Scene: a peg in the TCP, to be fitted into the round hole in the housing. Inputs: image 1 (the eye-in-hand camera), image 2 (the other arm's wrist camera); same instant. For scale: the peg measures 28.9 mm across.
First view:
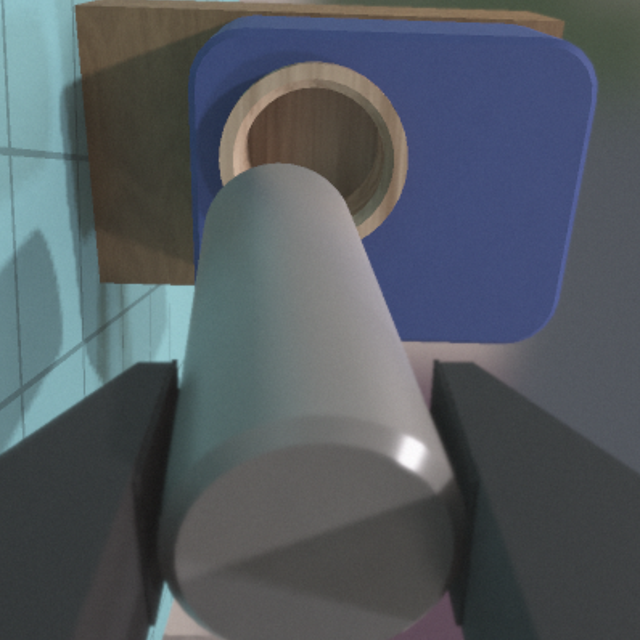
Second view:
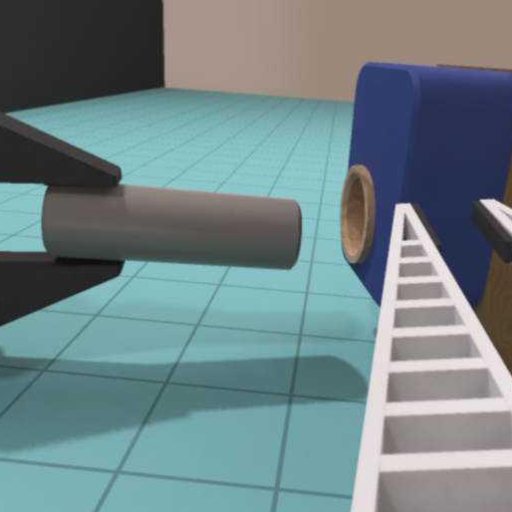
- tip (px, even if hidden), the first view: x=278, y=234
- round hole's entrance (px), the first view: x=313, y=163
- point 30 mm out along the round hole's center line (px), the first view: x=314, y=201
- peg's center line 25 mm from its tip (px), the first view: x=284, y=282
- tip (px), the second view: x=295, y=235
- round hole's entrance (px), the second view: x=352, y=214
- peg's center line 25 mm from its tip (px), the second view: x=233, y=230
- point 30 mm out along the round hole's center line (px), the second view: x=282, y=213
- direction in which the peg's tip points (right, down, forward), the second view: [0.98, 0.06, 0.21]
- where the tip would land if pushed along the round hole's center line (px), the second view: x=355, y=235
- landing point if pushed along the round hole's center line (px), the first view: x=282, y=198

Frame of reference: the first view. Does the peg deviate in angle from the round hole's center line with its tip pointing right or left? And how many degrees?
4 deg left

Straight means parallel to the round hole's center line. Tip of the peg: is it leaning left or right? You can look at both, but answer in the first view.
Left.

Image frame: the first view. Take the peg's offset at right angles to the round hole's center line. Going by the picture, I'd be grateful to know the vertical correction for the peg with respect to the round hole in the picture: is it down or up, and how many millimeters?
Up, 7.9 mm

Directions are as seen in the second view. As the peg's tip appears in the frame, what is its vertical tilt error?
Tip tilted down
